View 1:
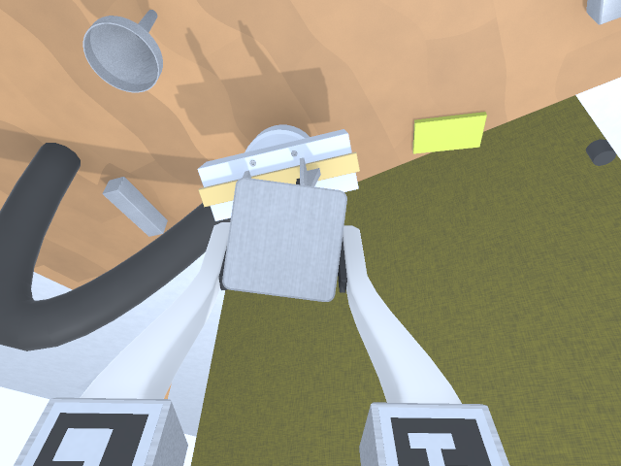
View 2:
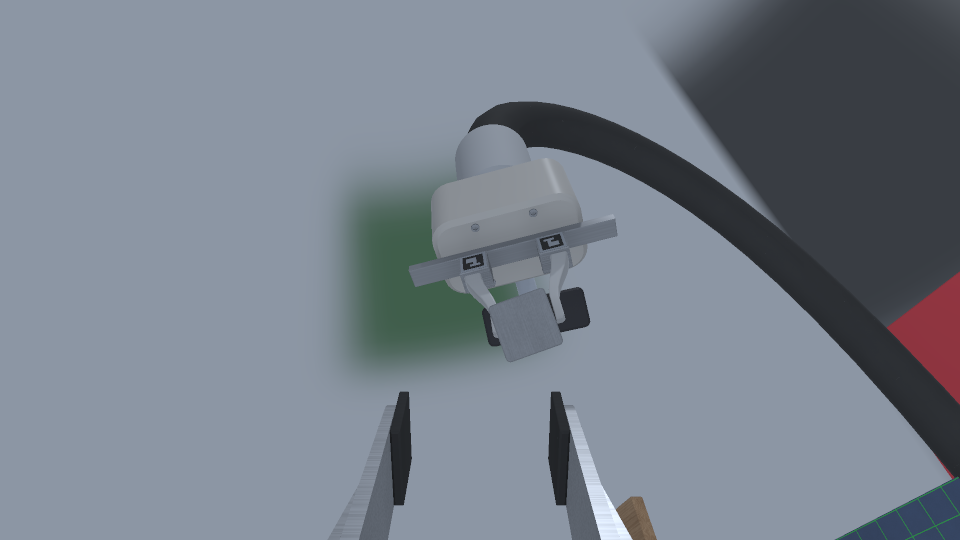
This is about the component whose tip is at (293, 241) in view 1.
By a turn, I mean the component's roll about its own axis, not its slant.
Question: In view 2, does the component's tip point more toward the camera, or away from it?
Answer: Toward

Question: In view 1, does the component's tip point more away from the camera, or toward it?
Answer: Away

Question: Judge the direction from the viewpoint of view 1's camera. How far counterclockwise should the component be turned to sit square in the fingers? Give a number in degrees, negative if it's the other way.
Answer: 6

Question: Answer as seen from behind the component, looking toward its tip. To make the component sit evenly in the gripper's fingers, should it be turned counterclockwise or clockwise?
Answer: Counterclockwise

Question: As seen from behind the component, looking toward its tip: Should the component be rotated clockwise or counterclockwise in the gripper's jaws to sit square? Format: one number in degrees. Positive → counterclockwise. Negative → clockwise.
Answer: 6

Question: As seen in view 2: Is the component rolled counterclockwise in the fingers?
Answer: Yes
